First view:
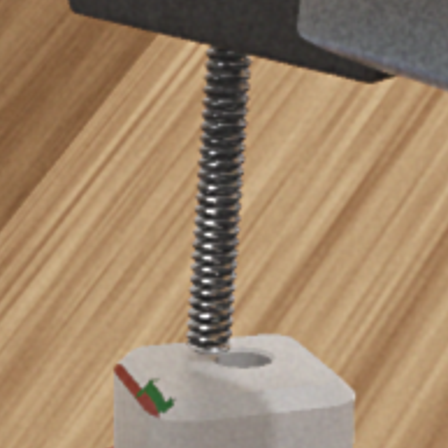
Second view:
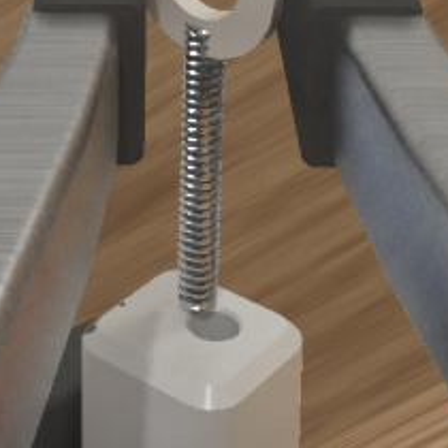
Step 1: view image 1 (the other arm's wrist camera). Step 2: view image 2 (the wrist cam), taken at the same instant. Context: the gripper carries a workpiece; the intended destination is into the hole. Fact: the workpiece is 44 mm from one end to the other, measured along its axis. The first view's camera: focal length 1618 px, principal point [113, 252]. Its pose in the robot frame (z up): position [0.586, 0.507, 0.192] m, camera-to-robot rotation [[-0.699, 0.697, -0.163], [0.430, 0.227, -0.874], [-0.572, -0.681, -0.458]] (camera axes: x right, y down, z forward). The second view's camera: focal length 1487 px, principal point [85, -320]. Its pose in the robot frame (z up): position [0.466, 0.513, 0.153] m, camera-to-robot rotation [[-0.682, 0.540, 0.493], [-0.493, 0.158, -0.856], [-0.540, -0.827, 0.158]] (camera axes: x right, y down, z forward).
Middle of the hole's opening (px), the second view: [214, 323]
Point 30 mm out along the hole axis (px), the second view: [219, 31]
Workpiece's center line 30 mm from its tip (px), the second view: [205, 22]
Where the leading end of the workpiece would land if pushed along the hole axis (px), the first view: [208, 357]
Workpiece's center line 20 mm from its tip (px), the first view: [224, 115]
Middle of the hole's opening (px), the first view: [242, 357]
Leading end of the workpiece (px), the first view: [208, 347]
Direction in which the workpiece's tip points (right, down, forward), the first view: [-0.05, 0.95, 0.29]
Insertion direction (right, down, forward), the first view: [0.01, 0.97, 0.26]
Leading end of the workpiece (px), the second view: [197, 299]
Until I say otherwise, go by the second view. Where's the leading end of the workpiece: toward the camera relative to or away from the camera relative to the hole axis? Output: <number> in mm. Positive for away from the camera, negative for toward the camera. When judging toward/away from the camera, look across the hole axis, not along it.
2.4
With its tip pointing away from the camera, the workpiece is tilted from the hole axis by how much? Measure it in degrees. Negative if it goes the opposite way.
4
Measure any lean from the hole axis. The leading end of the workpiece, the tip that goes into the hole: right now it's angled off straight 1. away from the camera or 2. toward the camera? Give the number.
1
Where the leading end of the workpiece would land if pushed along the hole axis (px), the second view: [196, 307]
